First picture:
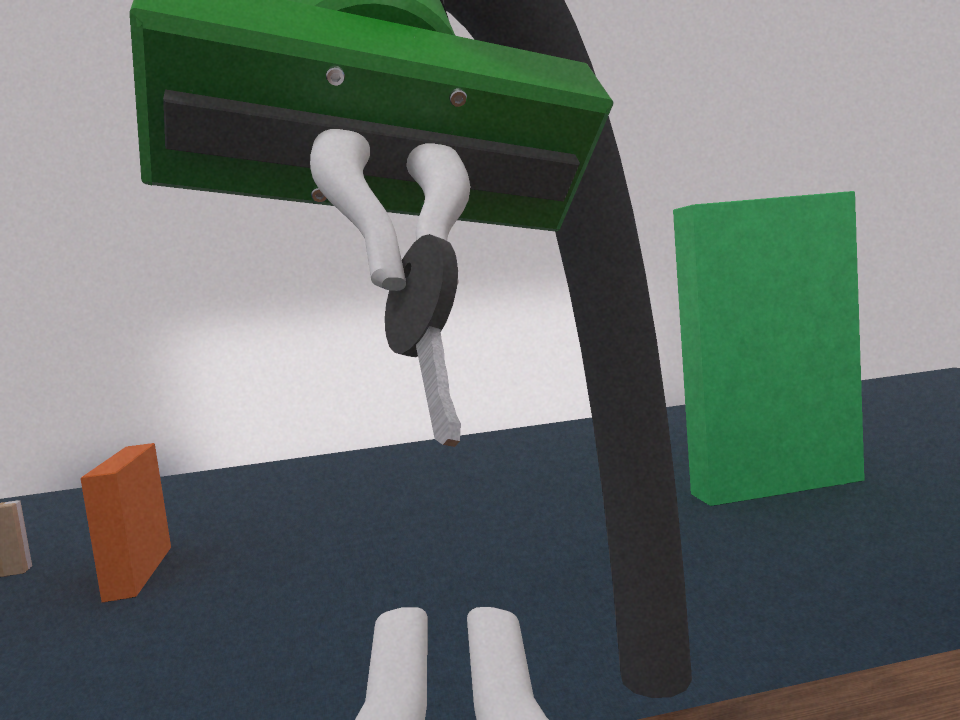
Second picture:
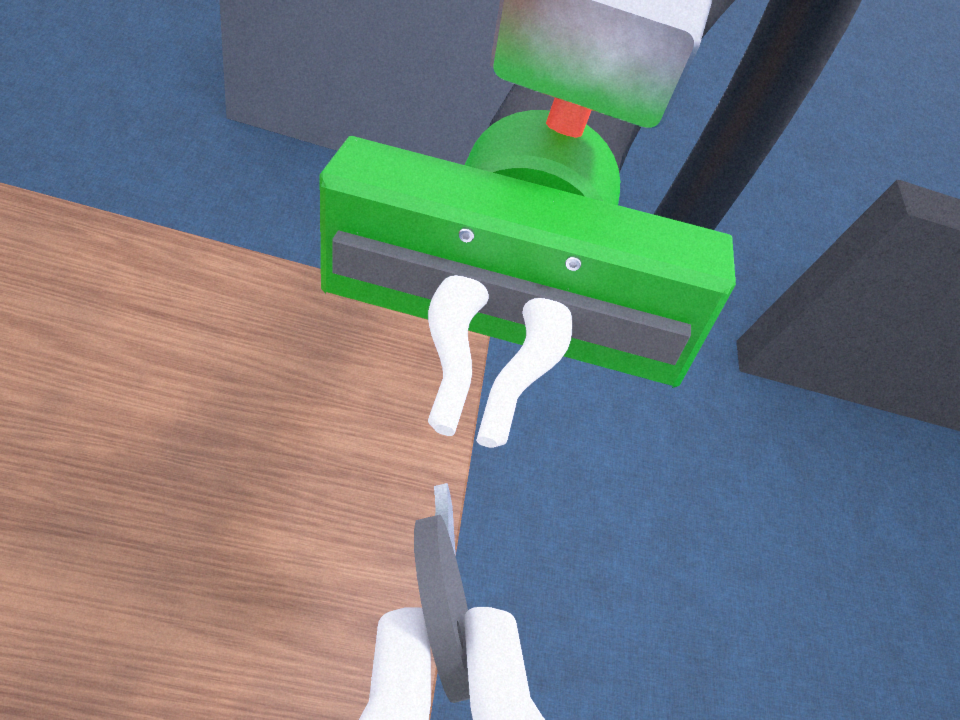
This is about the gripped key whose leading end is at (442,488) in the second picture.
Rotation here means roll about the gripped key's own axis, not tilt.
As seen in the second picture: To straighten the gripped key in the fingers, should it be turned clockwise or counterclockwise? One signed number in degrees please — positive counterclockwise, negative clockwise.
-16

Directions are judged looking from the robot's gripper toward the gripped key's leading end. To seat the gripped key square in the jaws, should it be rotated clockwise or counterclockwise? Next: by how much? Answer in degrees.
clockwise, 16°

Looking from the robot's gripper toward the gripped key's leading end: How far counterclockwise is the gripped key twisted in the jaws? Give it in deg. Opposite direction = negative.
16
